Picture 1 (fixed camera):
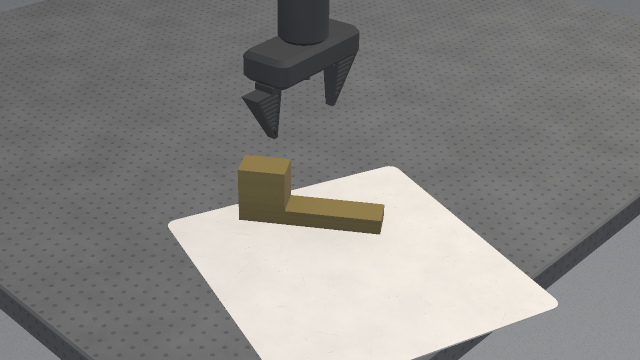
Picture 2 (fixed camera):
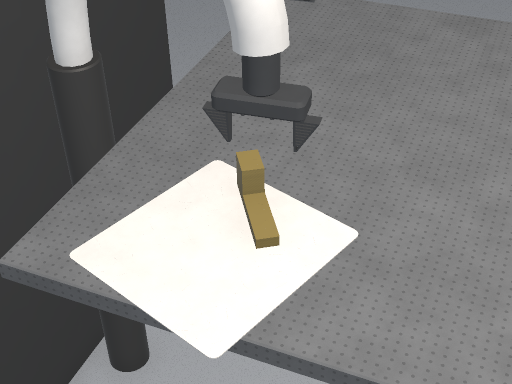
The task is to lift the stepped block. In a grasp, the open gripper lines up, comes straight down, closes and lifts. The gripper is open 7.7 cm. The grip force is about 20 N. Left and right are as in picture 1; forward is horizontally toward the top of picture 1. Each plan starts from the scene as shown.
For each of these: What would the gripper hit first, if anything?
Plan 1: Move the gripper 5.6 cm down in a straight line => Nothing
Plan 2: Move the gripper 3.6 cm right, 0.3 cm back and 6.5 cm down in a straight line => Nothing
